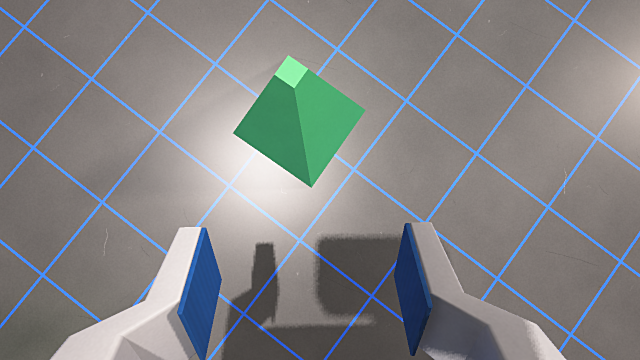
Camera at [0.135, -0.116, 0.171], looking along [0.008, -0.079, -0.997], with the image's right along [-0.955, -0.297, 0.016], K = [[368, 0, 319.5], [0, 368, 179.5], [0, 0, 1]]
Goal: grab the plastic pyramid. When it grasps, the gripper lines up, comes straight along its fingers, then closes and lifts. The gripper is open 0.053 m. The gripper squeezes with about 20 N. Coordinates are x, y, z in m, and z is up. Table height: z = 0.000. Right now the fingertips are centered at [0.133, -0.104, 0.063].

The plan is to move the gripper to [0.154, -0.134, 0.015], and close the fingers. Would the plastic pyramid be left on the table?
Yes.

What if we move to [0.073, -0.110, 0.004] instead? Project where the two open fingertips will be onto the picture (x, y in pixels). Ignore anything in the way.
[383, 264] and [500, 261]

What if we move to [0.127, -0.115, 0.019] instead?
[266, 219] and [395, 216]

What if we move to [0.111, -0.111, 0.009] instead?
[301, 239] and [422, 236]

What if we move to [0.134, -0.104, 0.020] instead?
[241, 240] and [371, 237]

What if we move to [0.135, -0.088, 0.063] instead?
[191, 305] and [377, 300]

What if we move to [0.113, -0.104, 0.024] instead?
[291, 257] and [425, 254]

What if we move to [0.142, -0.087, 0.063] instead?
[166, 300] and [353, 295]
